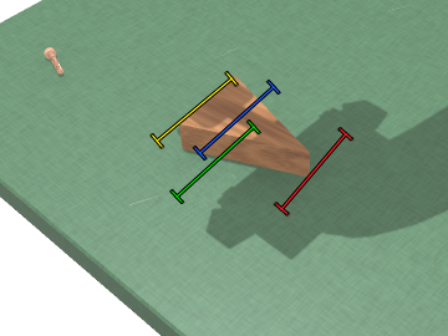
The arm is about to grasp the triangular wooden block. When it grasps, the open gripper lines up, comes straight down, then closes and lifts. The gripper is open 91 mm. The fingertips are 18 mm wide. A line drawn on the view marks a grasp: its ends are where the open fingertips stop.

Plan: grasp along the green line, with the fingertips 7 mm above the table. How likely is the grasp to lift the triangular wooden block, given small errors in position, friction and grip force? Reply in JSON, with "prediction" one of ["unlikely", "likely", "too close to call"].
{"prediction": "unlikely"}
